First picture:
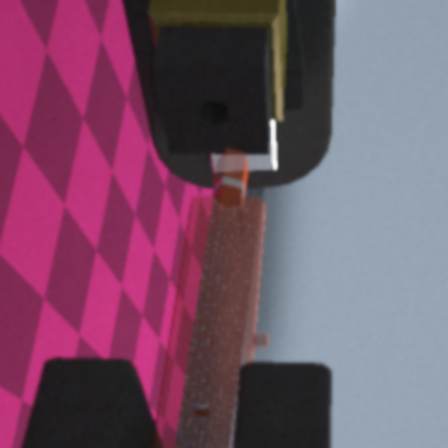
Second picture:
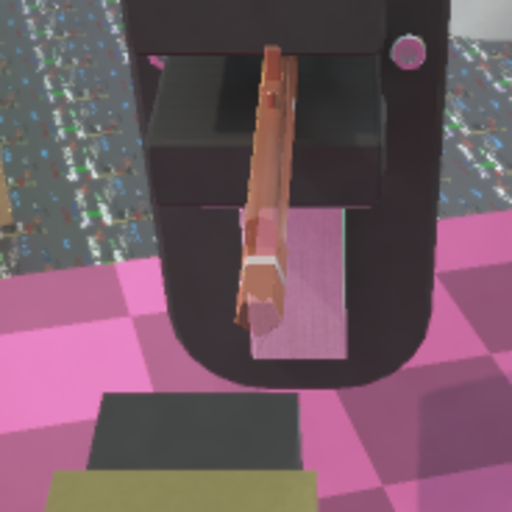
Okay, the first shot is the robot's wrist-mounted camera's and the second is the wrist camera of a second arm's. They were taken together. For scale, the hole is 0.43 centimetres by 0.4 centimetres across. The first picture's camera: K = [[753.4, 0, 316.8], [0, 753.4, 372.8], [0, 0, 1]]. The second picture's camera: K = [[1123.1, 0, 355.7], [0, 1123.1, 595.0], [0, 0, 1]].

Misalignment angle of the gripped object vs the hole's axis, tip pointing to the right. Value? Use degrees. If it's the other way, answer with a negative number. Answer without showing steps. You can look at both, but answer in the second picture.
0

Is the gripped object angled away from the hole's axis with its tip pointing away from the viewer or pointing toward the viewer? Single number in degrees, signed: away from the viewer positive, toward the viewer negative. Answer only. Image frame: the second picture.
-1

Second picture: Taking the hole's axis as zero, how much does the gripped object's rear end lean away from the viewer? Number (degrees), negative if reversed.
1

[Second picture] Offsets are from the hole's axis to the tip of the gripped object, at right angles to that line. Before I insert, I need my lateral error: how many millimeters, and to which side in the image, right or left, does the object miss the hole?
2.5 mm, right

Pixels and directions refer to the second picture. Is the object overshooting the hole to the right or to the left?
right

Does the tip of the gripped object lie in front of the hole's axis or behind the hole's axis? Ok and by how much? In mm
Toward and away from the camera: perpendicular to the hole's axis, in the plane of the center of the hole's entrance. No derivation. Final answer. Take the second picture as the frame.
4.2 mm in front
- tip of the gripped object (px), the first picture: (233, 160)
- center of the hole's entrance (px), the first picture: (214, 113)
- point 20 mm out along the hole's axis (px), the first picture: (200, 221)
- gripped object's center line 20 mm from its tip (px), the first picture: (218, 288)
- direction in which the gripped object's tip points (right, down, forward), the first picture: [0.02, -0.83, 0.55]
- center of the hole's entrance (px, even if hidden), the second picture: (210, 464)
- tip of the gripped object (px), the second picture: (258, 317)
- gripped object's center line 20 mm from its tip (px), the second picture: (270, 185)
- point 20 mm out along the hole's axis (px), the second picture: (229, 302)
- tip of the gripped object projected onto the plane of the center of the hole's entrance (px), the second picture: (248, 426)
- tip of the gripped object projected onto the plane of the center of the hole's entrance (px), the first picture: (240, 93)
